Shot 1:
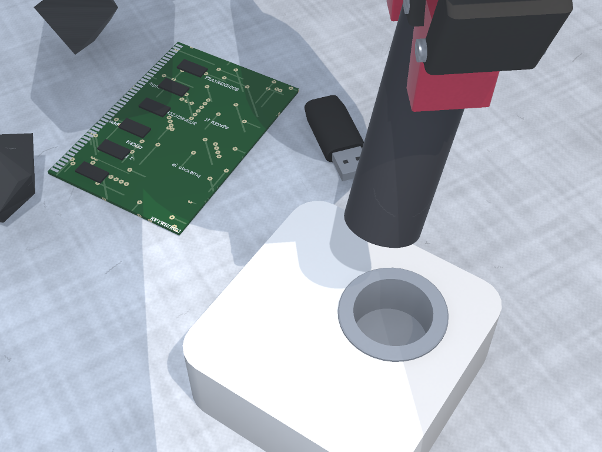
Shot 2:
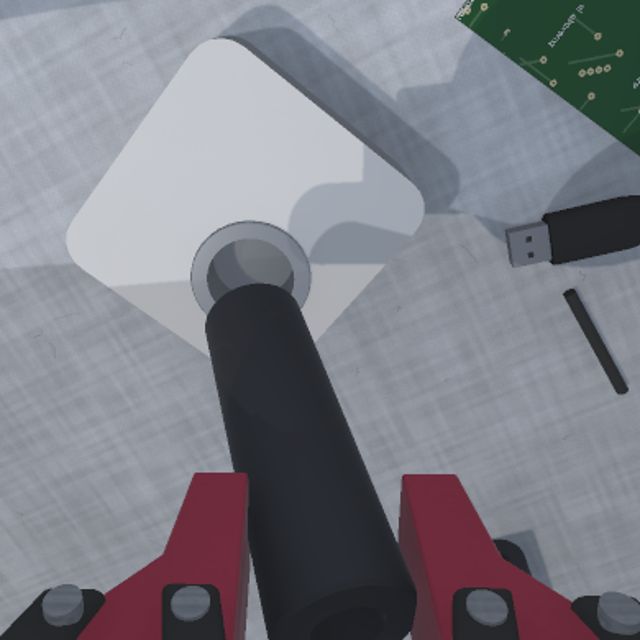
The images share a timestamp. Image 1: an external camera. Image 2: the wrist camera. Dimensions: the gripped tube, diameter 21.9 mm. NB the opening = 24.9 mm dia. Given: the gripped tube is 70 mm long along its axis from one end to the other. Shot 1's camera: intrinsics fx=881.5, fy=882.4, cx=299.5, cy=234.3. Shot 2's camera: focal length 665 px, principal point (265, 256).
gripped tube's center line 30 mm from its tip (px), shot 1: (411, 130)
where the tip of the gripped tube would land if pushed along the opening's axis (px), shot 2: (260, 261)
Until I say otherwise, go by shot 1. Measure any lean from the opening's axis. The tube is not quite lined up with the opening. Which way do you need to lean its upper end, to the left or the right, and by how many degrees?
To the left, 8.9°
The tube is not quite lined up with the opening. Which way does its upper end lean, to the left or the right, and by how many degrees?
To the right, 8.9°
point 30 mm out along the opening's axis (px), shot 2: (243, 325)
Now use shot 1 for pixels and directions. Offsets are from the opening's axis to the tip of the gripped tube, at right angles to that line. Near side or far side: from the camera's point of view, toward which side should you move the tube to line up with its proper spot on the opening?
Near side
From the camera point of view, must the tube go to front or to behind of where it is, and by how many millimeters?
To front, 1.5 mm
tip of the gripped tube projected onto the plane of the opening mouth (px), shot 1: (373, 304)
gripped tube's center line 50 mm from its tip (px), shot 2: (311, 511)
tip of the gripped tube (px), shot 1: (382, 222)
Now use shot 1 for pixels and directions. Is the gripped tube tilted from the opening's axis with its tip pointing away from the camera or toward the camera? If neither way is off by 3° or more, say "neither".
toward
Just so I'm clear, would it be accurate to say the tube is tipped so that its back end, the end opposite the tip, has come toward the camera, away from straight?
No
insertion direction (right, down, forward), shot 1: [0.01, 0.62, 0.79]
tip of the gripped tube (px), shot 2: (253, 323)
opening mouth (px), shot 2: (250, 279)
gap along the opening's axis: 4.08 cm
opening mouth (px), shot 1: (393, 311)
